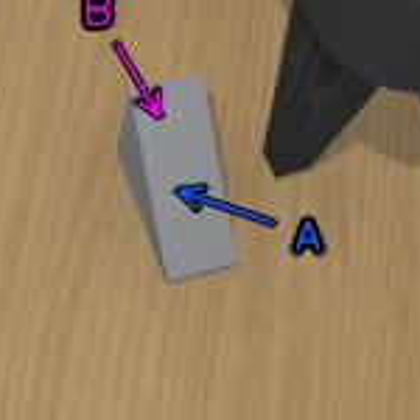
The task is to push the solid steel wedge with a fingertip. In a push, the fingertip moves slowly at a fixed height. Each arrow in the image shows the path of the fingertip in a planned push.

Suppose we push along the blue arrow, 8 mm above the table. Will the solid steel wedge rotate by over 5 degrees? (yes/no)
yes
